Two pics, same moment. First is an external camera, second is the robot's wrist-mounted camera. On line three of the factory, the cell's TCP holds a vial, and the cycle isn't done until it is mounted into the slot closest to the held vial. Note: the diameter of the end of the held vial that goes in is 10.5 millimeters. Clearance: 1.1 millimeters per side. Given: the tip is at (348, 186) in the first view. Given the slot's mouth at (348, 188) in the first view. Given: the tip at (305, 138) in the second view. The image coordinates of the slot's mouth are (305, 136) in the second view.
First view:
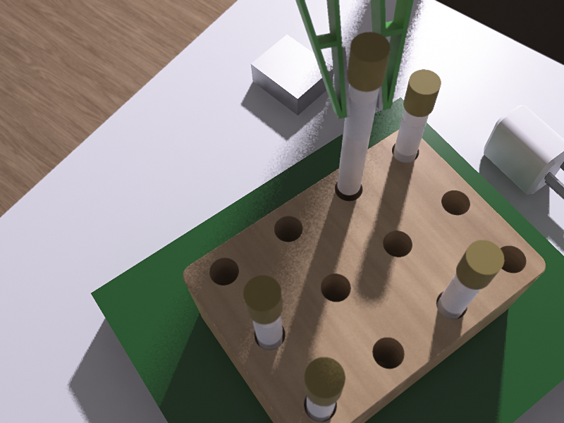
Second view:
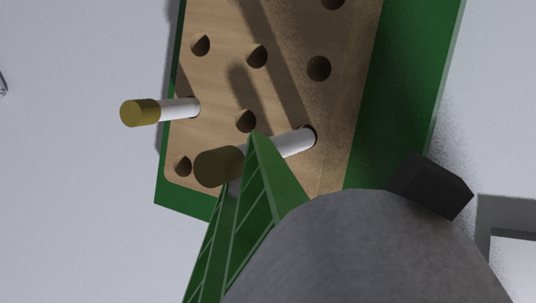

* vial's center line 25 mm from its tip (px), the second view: (285, 144)

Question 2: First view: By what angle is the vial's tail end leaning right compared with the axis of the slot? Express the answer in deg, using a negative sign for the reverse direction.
0

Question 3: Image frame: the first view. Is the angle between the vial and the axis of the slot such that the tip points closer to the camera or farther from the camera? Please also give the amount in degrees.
0°

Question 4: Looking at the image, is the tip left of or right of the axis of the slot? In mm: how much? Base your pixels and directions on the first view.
0.2 mm left

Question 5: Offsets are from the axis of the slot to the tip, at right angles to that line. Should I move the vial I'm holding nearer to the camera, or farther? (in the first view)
I should move it nearer.
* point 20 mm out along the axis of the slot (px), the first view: (352, 165)
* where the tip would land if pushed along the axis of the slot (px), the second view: (306, 137)
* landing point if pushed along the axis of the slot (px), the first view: (348, 187)
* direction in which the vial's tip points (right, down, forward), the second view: [0.43, -0.13, 0.89]
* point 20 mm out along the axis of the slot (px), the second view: (290, 141)
